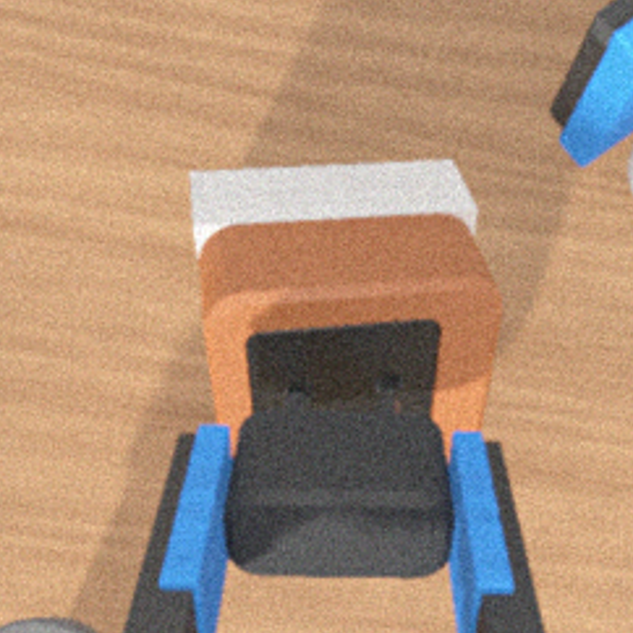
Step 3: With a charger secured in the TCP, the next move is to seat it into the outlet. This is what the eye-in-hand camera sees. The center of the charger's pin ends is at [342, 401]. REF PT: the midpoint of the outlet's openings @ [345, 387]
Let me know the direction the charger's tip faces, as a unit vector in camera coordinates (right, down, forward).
[-0.04, -0.64, 0.77]
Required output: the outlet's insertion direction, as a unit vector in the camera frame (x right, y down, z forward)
[-0.19, -0.74, 0.64]
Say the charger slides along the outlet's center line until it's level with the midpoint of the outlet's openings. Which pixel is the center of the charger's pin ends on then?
[339, 387]
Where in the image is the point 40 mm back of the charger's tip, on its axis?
[339, 528]
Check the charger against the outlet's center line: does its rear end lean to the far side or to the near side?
Near side
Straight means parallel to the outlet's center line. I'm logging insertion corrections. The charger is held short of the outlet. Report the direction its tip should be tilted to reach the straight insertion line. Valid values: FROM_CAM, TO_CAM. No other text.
TO_CAM
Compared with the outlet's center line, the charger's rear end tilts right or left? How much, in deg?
Left, 7°
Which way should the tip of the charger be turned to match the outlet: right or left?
Left
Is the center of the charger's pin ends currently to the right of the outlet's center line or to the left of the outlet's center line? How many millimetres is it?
Left, 1.2 mm
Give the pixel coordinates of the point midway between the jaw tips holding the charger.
[341, 472]
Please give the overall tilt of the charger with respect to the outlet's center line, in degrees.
13°
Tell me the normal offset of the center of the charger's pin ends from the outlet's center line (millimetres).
1.2 mm
